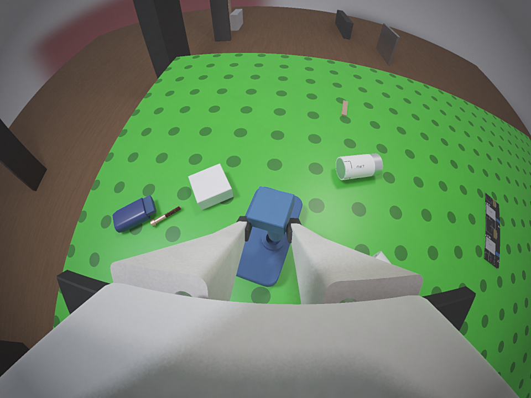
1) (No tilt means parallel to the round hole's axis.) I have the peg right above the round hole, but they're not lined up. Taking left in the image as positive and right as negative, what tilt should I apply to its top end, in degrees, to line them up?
-6°
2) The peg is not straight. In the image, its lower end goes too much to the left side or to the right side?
right
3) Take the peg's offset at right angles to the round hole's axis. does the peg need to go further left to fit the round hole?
yes
